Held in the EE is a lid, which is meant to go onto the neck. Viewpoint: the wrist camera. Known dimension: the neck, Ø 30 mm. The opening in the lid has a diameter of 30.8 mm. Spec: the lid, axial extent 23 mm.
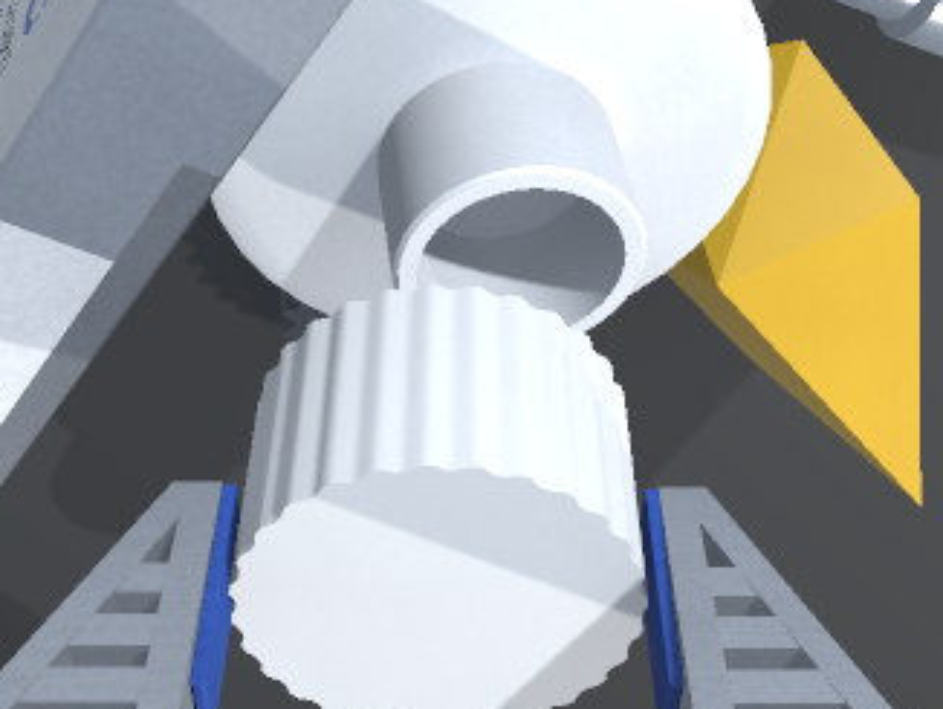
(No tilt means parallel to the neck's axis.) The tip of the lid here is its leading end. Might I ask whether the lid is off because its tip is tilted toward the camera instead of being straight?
No
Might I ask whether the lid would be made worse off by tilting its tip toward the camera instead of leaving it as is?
No
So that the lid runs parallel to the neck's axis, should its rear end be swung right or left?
Right
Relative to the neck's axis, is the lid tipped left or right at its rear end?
Left
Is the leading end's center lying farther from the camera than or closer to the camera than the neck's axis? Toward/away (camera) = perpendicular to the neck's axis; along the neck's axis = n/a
Closer
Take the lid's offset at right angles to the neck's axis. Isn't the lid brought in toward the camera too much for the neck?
Yes
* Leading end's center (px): [443, 428]
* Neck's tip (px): [521, 269]
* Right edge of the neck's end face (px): [642, 245]
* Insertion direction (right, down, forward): [-0.17, -0.73, 0.66]
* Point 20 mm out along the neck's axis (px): [551, 398]
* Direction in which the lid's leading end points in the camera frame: [-0.03, -0.66, 0.75]
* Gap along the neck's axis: 27.9 mm
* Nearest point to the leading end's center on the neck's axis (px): [565, 455]
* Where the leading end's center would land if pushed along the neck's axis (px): [411, 236]
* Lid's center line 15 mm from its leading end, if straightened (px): [463, 552]
